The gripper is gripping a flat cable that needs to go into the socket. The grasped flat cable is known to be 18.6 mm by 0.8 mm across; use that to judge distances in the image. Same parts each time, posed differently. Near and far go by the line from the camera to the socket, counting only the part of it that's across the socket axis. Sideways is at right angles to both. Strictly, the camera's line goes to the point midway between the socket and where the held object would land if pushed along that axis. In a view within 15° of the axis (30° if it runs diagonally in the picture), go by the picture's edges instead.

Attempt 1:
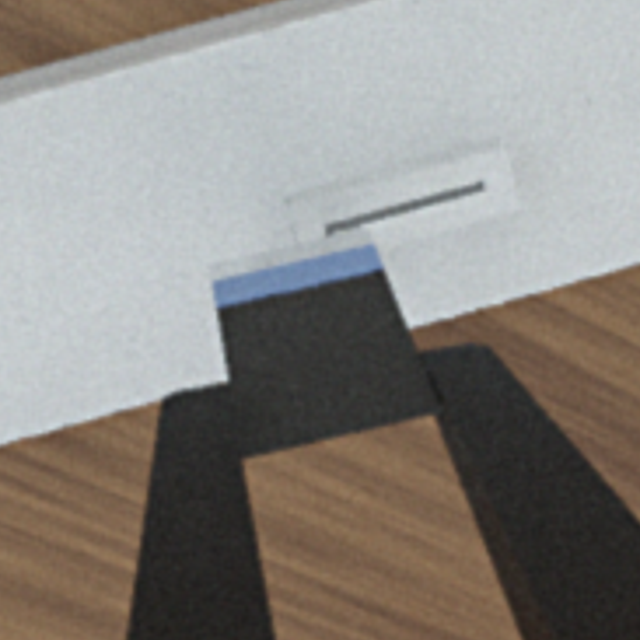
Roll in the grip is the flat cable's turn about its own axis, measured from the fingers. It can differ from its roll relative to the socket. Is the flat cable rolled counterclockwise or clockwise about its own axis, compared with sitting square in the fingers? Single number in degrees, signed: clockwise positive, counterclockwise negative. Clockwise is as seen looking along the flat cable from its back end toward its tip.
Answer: -5
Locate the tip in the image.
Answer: (289, 249)
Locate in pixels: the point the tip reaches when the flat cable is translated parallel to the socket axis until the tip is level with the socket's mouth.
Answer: (285, 239)

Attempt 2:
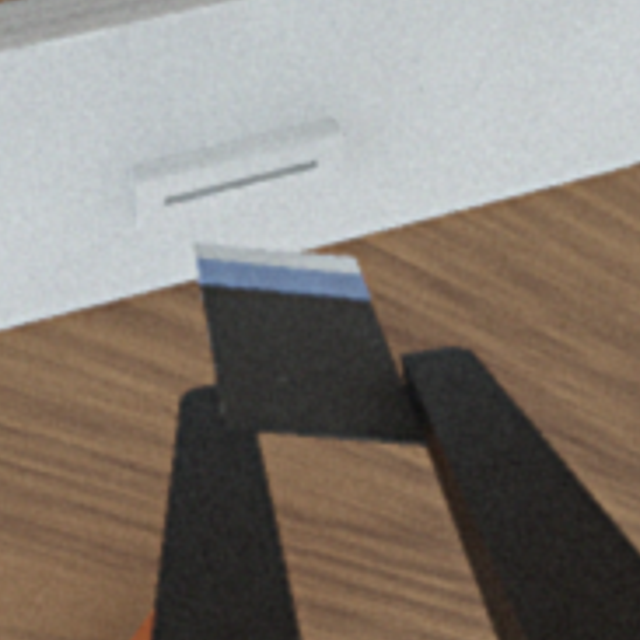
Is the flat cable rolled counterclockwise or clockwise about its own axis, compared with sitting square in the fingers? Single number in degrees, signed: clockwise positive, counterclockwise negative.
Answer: 16
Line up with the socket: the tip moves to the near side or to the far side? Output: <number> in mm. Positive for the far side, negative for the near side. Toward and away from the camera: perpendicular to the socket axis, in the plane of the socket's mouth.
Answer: 0
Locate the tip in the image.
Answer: (274, 253)
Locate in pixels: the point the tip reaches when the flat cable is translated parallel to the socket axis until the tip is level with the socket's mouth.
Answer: (242, 184)

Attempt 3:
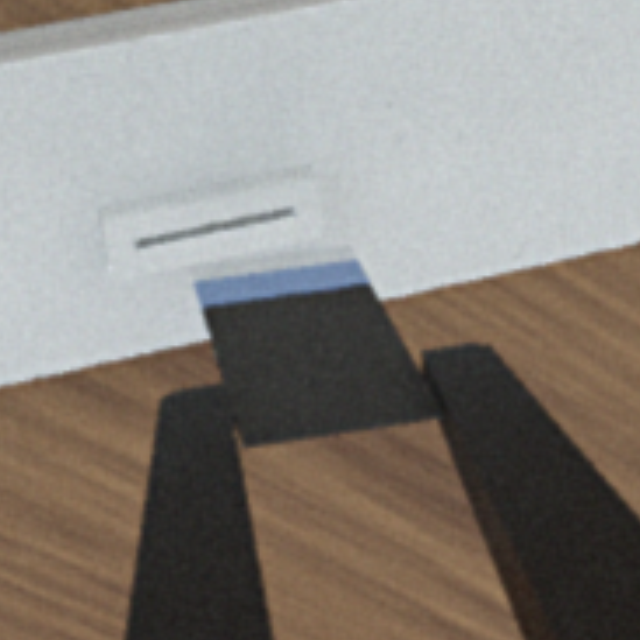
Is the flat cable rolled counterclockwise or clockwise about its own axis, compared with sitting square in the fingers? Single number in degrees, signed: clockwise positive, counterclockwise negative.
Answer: 3
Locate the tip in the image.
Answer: (269, 258)
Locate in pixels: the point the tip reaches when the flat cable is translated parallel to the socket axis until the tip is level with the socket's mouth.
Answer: (251, 221)

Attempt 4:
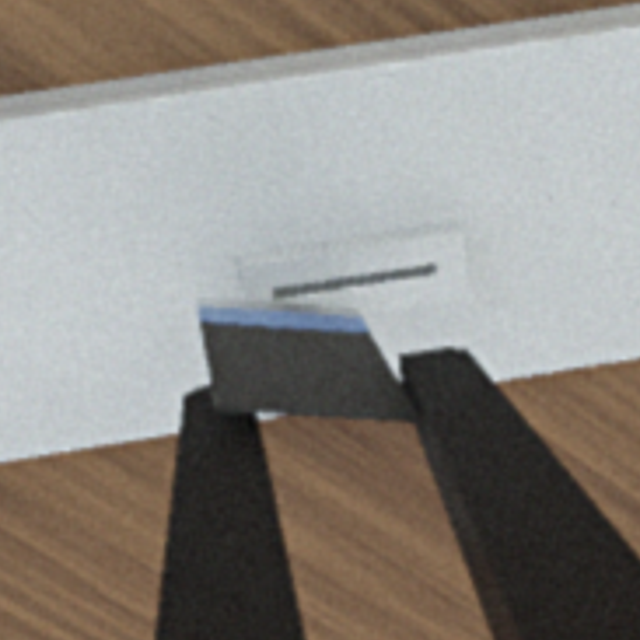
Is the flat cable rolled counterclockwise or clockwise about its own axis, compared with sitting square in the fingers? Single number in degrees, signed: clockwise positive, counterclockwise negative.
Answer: 13
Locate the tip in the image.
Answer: (276, 305)
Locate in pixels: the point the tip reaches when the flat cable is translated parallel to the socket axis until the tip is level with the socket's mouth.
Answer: (275, 303)

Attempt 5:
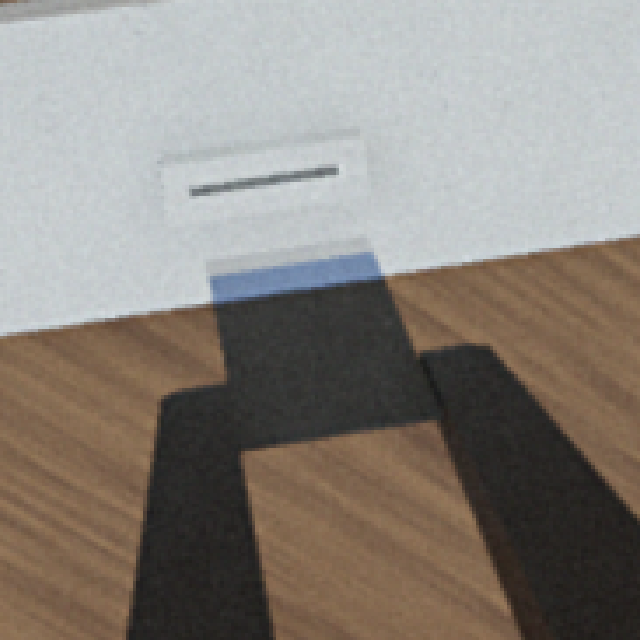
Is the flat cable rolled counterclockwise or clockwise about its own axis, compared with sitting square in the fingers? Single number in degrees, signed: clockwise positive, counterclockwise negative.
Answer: 0
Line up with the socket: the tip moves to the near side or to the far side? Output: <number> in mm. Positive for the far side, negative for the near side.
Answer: 0
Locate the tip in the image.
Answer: (286, 251)
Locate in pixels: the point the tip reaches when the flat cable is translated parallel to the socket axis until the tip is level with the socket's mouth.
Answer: (265, 182)

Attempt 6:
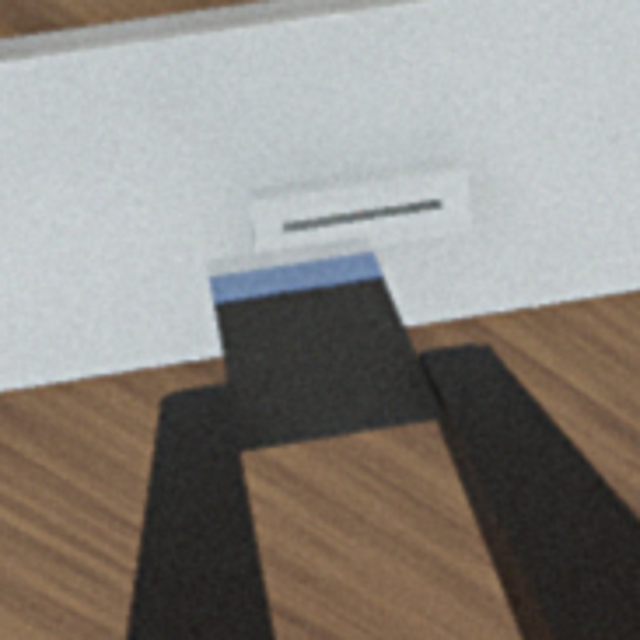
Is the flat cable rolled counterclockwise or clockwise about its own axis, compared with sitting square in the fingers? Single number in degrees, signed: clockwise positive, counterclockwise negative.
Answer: 0
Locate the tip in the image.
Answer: (286, 251)
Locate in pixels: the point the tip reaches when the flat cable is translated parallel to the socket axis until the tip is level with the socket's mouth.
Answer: (278, 224)

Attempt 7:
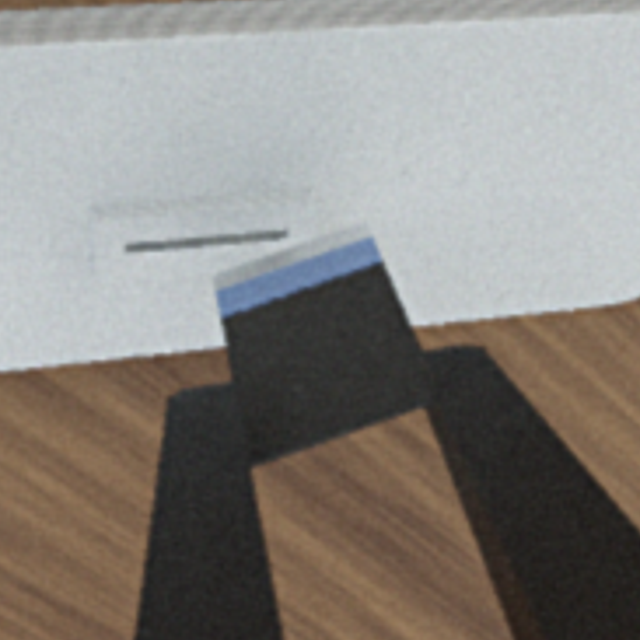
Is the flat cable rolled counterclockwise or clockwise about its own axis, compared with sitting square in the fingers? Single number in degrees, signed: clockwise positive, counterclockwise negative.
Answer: -12
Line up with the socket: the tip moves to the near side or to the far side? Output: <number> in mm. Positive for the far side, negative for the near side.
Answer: -4
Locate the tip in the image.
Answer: (290, 250)
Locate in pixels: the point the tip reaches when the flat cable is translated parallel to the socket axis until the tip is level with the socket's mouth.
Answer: (283, 238)

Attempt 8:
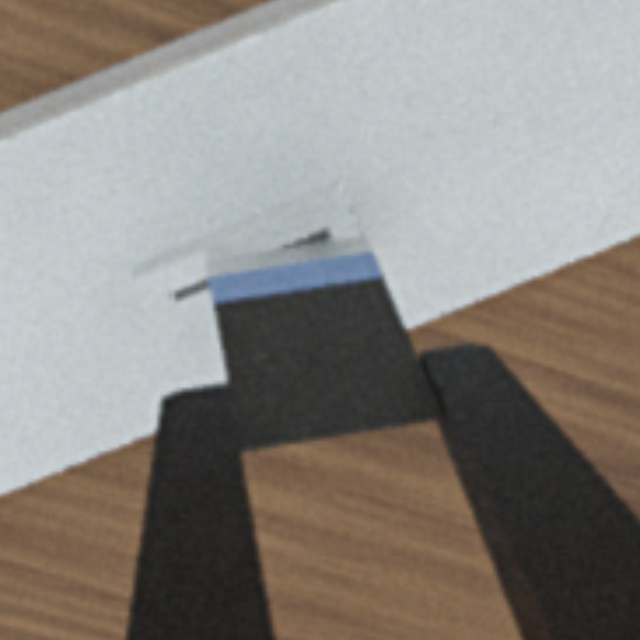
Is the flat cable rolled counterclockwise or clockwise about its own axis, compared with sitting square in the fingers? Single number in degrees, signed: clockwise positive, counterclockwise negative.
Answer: 0
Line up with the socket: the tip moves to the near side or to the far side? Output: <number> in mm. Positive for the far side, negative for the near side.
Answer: 1
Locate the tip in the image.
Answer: (286, 251)
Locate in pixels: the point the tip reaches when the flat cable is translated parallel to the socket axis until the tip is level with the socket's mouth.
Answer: (286, 250)
